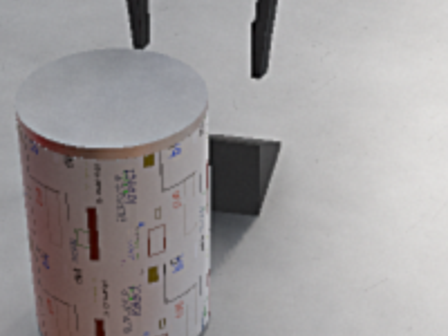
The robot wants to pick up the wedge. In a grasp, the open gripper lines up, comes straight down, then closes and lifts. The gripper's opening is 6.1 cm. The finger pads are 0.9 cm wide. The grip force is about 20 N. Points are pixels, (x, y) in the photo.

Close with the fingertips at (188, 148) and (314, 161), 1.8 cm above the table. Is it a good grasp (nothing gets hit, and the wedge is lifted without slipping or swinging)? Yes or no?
Yes
